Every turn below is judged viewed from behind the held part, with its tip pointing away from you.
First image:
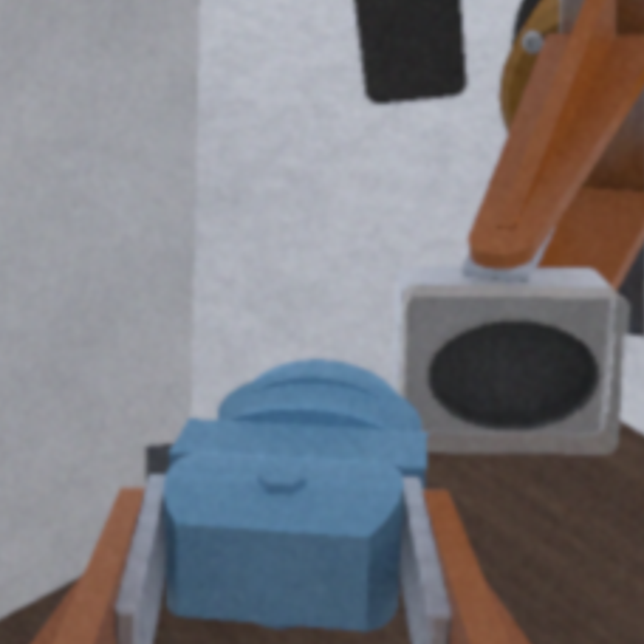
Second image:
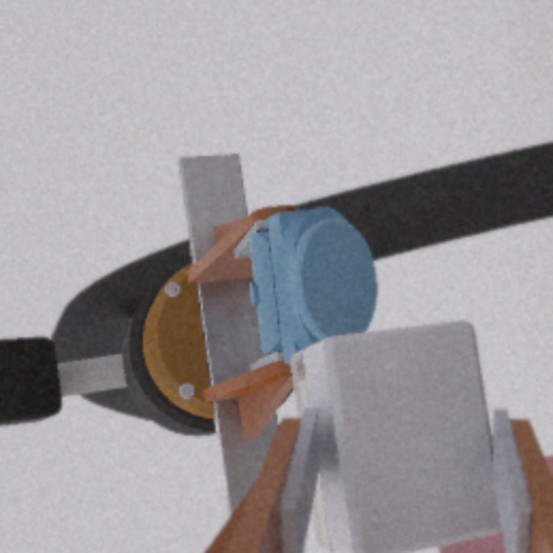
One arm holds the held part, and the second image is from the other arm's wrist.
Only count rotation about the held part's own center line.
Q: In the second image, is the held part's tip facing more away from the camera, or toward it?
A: Toward
